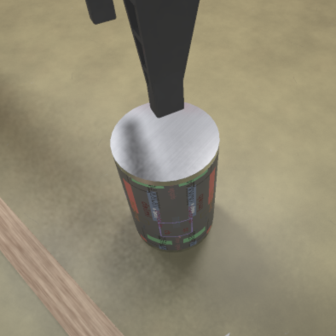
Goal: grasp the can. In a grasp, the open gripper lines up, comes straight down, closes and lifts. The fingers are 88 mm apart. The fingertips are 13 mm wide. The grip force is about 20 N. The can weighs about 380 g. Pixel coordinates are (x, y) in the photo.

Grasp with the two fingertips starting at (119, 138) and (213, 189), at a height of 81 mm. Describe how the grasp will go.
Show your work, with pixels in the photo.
Way in: clear.
The fingers overlap it by 29 mm from their tips.
Width at the pads: 73 mm
Once gripped, the pads press on it head-on.
Weight: about 380 g
Center of mass: (170, 182), 3 mm horizontally from the middle of where it's gripped
The pads can hold that.
Answer: It's held firmly, and lifts cleanly.
